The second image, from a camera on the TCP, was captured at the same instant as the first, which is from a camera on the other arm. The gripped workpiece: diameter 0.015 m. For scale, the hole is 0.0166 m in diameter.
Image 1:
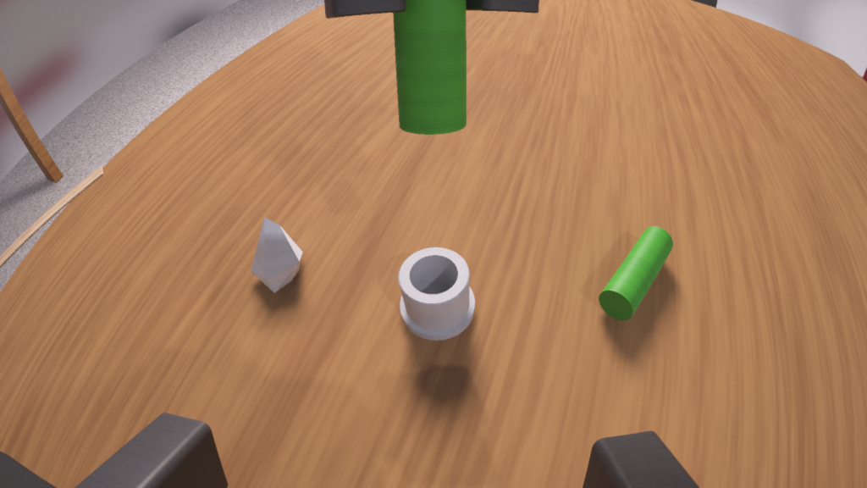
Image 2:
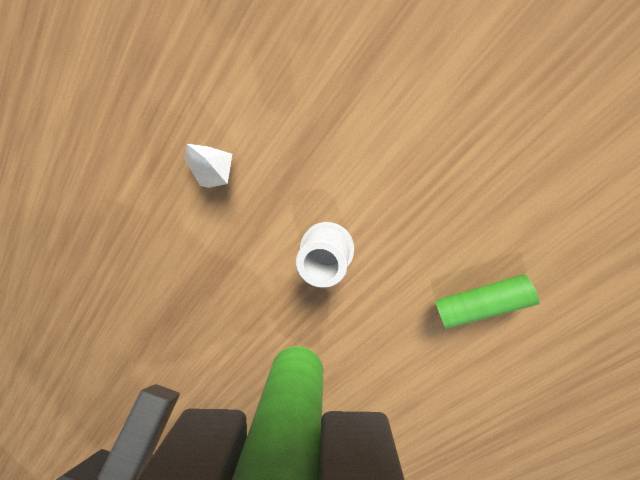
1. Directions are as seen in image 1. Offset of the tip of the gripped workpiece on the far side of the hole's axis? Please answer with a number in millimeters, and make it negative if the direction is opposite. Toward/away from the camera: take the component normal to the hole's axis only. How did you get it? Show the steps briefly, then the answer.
Image 1: tip at (432, 124), hole at (433, 274)
Image 2: tip at (297, 370), hole at (320, 265)
Let g be the gap along the axis, d the offset away from image 1's camera, and s the offset to the right in image 1
s ≈ 4.1 mm
In image 1 it looks 32.8 mm out along the axis: 0.6 g + 0.8 d - 0.02 s = 32.8
In image 2 it looks 30.6 mm out along the axis: 0.46 g - 0.88 d - 0.06 s = 30.6
Solving: g = 59.8 mm, d = -3.8 mm
Answer: -3.8
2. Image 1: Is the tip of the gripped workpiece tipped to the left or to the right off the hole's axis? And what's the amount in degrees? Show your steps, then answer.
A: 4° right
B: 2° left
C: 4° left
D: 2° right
Tip at (432, 124)
20 mm back along its center line: (430, 35)
If it were straight, that would be at (424, 40)
The difference has a component of 6.7 px to the right
At about 4.95 px/mm, that's 6.7 / 4.95 = 1.4 mm
Its rear end leans asin(1.4 / 20) = 4° that way, so its tip points to the left
Answer: C
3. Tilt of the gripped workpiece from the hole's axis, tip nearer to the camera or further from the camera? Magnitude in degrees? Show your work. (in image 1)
If it were straight, the gripped workpiece would be seen about 58° from end-on
It's seen about 74° from end-on
Its rear end leans 74 - 58 = 16° further from the camera, so its tip points nearer to the camera
Answer: Nearer, 16°
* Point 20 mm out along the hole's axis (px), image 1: (428, 234)
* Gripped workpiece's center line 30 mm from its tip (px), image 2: (280, 461)
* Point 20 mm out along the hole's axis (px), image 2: (312, 286)
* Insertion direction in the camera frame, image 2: [0.17, -0.36, 0.92]
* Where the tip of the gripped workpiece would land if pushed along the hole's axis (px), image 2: (327, 274)
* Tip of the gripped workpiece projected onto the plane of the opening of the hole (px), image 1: (446, 281)
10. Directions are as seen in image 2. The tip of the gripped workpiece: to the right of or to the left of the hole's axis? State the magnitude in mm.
Right, 4.2 mm
